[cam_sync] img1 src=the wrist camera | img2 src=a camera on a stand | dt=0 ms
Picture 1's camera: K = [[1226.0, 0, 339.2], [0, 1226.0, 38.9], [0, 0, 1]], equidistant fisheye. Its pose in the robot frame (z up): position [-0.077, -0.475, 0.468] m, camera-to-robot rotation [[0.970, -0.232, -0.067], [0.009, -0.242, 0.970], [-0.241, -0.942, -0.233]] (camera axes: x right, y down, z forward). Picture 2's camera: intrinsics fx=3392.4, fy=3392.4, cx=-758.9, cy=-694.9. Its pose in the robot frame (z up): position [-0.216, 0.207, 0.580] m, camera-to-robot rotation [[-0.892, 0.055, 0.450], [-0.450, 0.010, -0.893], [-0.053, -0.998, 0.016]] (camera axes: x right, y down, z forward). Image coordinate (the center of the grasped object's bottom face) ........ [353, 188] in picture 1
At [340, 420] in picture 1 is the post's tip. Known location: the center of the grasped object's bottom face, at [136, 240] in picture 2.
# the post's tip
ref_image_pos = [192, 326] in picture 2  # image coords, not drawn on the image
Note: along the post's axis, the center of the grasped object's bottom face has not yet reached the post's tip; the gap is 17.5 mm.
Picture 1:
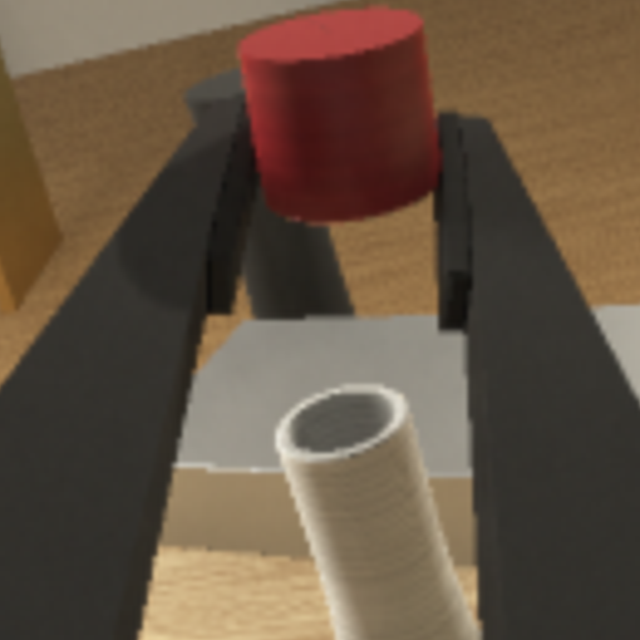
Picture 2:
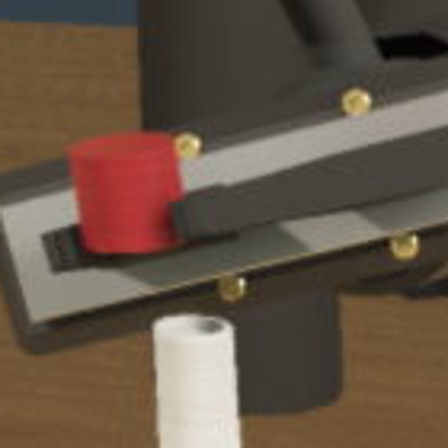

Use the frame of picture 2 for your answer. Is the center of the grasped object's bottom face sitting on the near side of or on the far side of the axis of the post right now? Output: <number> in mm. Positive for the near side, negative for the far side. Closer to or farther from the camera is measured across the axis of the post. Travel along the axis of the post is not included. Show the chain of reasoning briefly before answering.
Picture 2: lower end at [136, 240], post at [192, 326]
Picture 1: lower end at [353, 188], post at [340, 420]
Let g be the gap along the axis, d the offset away from picture 2's camera, and s the offset to the right in picture 2
s ≈ -8.3 mm
In picture 2 it looks 13.5 mm out along the axis: 0.96 g + 0.28 d = 13.5
In picture 1 it looks 21.4 mm out along the axis: 0.86 g - 0.51 d - 0.03 s = 21.4
Solving: g = 17.5 mm, d = -11.9 mm
=> 11.9

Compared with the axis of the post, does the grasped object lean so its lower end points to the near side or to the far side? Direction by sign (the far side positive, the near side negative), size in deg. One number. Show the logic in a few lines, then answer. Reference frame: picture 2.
Lower end at [136, 240]
10 mm back along its center line: [127, 179]
If it were straight, that would be at [133, 180]
The difference has a component of 0.4 px to the far side
At about 1.49 px/mm, that's 0.4 / 1.49 = 0.3 mm
Its top leans asin(0.3 / 10) = 2° that way, so its lower end points to the near side
=> -2

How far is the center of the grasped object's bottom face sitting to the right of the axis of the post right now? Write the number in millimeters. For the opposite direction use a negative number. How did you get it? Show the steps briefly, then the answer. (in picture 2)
Lower end at [136, 240], post at [192, 326]
Gap along the axis ≈ 17.5 mm
Pushed straight on, it lands at [142, 345]
Its miss has a component of 51.1 px left
Scale that way ≈ 6.18 px/mm
Offset = 51.1 / 6.18 = 8.3 mm
=> -8.3
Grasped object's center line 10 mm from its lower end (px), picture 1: [339, 91]
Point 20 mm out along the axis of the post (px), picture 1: [285, 231]
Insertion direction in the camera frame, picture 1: [0.24, 0.94, 0.23]
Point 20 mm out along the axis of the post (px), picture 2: [185, 207]
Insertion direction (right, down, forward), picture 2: [0.05, 1.00, -0.02]
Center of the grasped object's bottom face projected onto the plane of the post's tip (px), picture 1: [394, 341]
